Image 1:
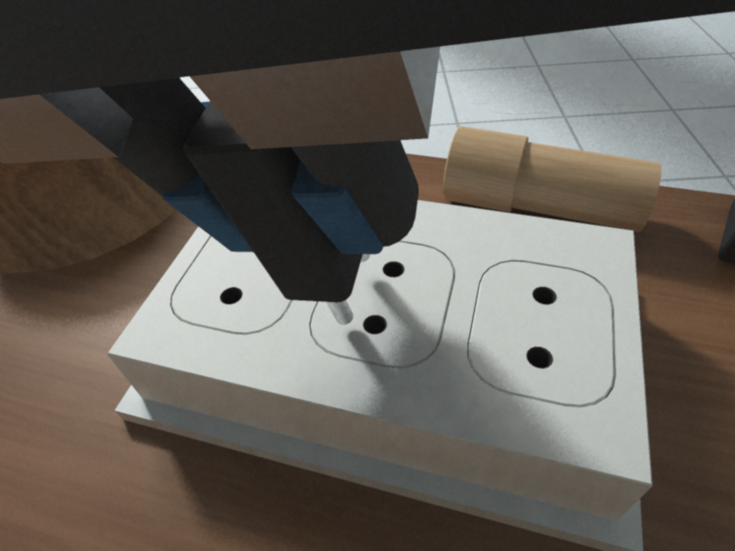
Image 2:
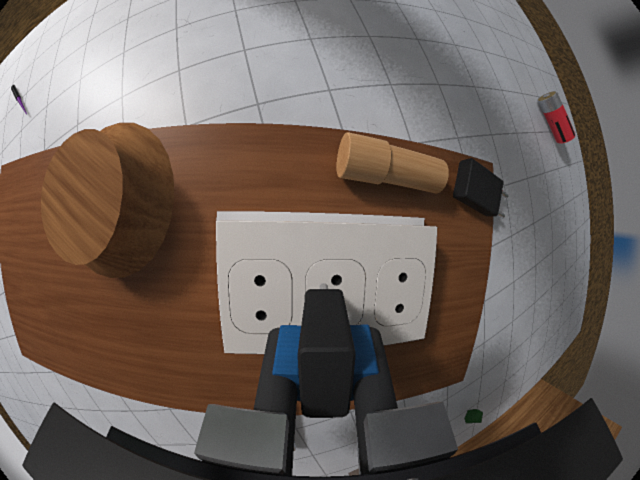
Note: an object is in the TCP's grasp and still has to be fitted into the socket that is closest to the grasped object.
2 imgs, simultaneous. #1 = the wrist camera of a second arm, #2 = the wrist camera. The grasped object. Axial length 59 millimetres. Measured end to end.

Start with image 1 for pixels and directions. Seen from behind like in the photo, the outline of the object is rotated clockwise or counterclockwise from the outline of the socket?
counterclockwise
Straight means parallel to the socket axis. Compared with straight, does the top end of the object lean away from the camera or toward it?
toward
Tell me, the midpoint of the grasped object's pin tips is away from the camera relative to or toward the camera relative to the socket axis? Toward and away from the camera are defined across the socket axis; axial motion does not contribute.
away
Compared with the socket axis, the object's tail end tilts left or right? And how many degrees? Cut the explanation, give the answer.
left, 11.8 degrees
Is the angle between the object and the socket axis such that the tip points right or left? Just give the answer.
right
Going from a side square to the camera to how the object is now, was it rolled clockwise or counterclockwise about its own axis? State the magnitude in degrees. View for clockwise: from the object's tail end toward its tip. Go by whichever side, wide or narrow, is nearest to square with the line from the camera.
clockwise, 34.4 degrees
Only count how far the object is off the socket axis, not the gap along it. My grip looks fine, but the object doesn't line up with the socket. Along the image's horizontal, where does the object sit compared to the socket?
To the left of it.
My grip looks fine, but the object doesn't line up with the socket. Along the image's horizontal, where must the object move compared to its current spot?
To the right of it.
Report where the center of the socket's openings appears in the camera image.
(384, 295)
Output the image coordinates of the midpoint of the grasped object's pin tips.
(354, 286)
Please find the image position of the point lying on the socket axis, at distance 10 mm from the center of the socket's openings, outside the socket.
(383, 269)
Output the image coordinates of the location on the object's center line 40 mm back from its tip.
(298, 169)
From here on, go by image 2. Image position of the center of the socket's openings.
(335, 297)
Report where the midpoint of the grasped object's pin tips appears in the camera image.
(323, 303)
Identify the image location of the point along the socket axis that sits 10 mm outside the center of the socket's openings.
(340, 303)
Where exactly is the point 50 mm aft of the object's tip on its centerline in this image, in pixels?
(325, 369)
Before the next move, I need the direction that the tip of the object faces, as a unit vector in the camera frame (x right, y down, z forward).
[0.00, -0.21, 0.98]
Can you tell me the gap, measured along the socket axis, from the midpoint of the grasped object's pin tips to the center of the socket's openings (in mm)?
3.9 mm
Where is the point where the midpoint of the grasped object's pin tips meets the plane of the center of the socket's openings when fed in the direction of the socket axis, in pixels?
(322, 301)
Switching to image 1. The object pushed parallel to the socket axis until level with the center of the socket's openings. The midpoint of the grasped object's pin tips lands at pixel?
(355, 296)
